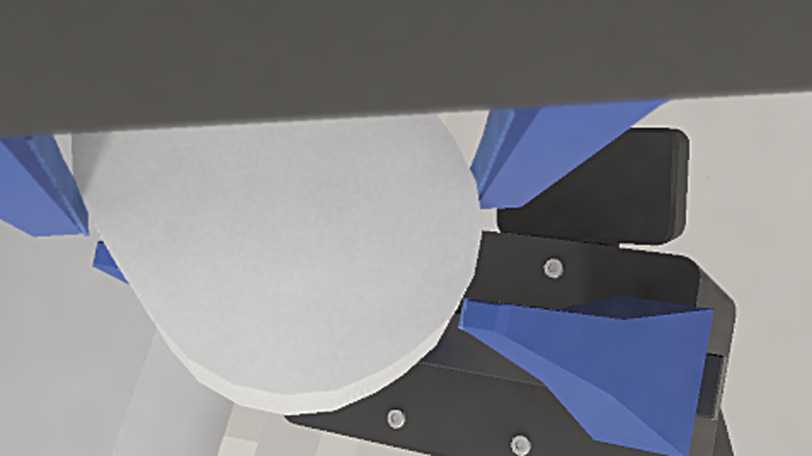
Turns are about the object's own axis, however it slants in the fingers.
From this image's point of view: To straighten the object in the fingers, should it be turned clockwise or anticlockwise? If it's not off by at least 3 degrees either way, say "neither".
Clockwise
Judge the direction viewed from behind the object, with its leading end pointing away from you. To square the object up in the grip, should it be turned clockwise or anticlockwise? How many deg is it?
28.7 degrees clockwise
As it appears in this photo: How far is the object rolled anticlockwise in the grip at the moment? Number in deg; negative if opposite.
+28.7
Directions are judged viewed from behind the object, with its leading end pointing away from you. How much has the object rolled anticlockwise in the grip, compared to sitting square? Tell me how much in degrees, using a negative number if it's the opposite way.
+28.7
